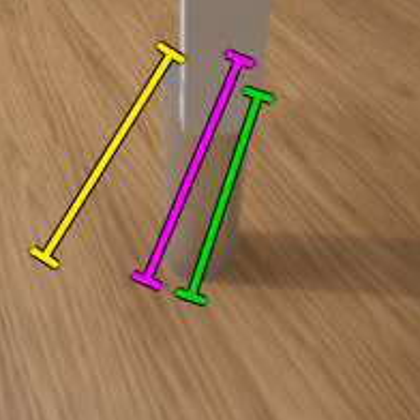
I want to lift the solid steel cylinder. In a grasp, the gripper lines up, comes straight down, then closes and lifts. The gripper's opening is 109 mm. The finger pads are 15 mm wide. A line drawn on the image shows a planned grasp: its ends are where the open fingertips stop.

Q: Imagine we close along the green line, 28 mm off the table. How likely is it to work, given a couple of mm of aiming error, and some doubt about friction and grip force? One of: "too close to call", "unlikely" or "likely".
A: likely
